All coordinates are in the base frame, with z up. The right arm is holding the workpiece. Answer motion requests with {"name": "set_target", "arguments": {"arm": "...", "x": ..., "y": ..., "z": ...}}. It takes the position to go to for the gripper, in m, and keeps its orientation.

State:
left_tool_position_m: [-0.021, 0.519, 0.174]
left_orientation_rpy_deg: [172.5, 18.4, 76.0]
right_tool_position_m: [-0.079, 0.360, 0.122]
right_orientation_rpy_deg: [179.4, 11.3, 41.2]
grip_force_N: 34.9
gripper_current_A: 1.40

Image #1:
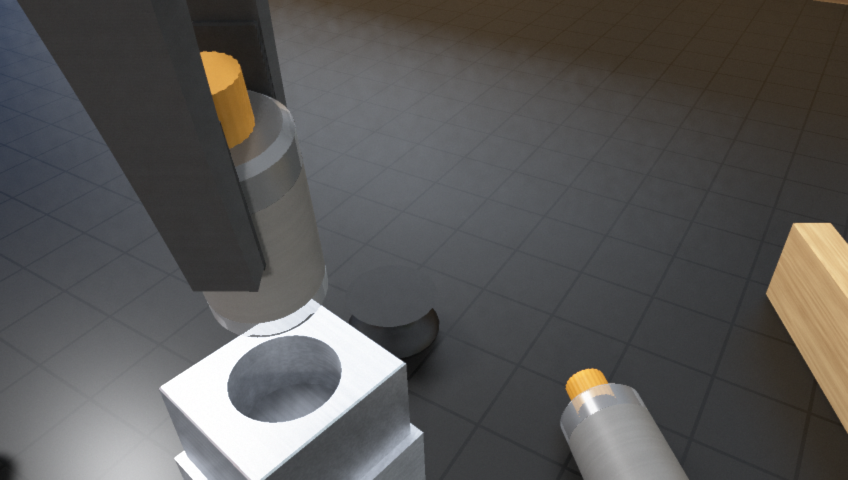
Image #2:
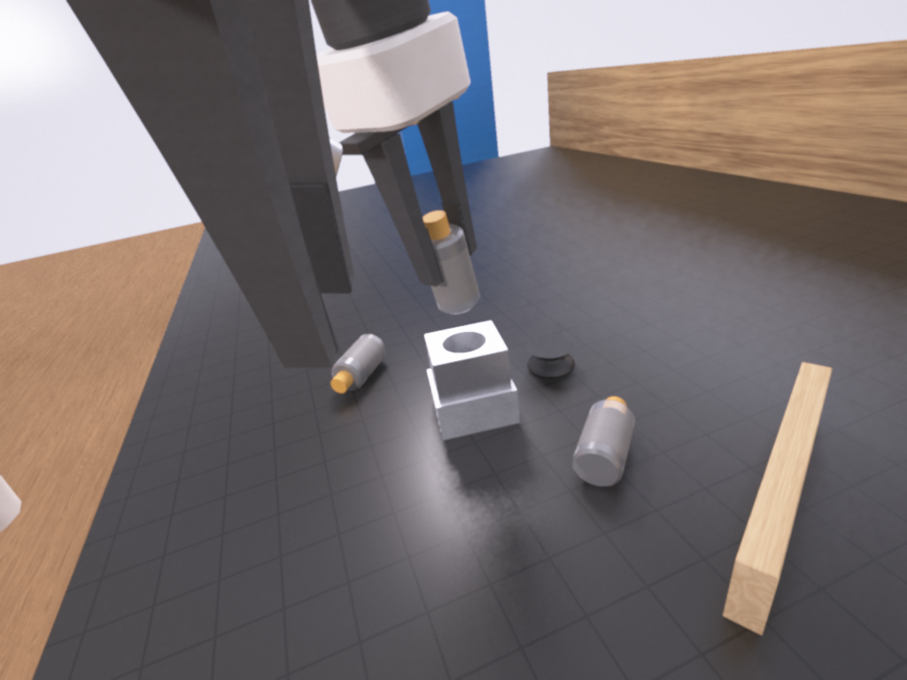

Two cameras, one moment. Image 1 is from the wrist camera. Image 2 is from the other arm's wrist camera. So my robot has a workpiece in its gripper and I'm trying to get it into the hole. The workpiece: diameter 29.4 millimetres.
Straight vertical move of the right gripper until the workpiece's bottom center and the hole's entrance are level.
{"name": "set_target", "arguments": {"arm": "right", "x": -0.079, "y": 0.360, "z": 0.091}}
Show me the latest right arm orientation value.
[179.4, 11.3, 41.2]
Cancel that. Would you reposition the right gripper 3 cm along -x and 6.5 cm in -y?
{"name": "set_target", "arguments": {"arm": "right", "x": -0.109, "y": 0.295, "z": 0.122}}
